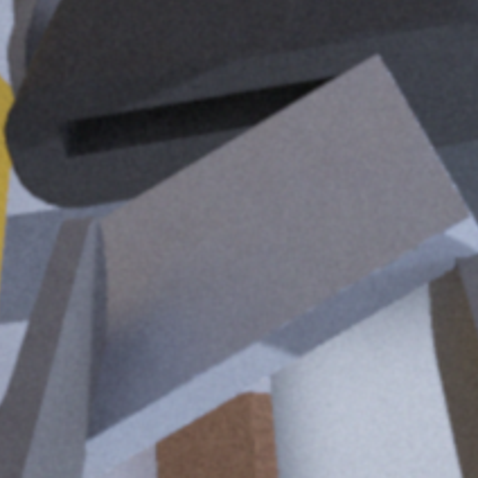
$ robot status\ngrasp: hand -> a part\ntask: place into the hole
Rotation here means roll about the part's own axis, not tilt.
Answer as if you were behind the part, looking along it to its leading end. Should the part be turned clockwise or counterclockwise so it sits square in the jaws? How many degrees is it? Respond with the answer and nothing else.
30 degrees clockwise
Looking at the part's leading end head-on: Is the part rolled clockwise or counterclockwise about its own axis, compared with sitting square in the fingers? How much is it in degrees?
30 degrees clockwise
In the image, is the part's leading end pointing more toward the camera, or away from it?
away
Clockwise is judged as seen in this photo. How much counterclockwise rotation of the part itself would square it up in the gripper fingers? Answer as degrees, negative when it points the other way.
-30
